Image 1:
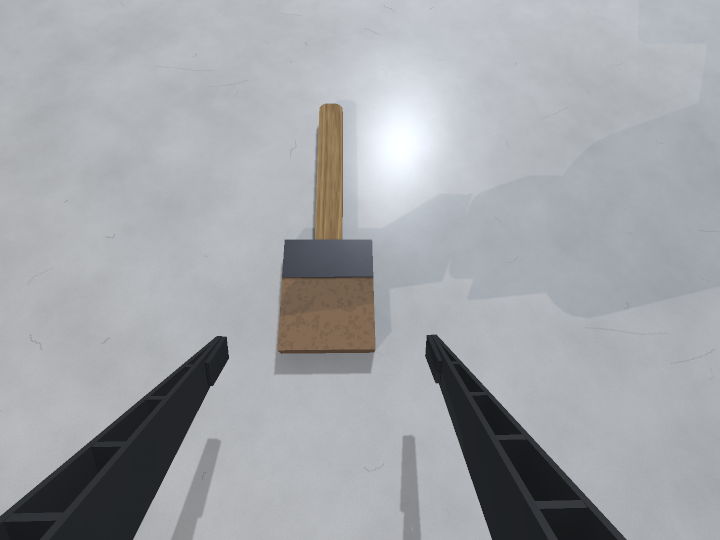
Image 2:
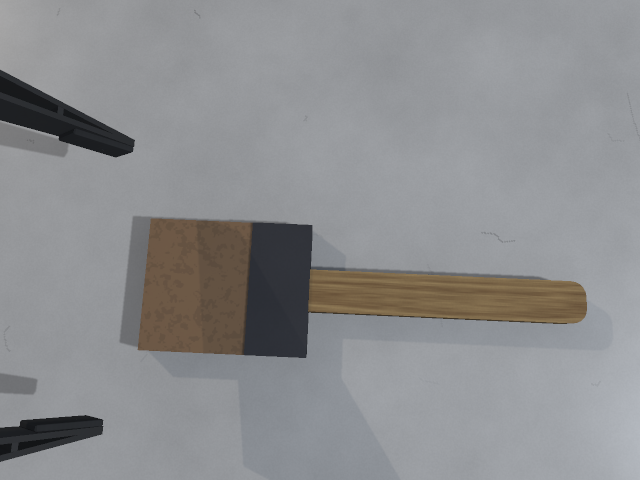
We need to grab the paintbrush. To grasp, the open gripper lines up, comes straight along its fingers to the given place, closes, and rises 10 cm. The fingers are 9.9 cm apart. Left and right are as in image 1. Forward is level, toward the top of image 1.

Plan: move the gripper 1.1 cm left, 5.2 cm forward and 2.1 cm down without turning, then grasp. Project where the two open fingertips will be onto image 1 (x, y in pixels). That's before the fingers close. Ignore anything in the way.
(231, 266) and (394, 266)

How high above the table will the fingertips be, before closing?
2.1 cm

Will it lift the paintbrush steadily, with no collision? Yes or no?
No

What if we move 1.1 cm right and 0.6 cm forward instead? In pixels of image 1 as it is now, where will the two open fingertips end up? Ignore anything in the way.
(251, 335) and (446, 333)
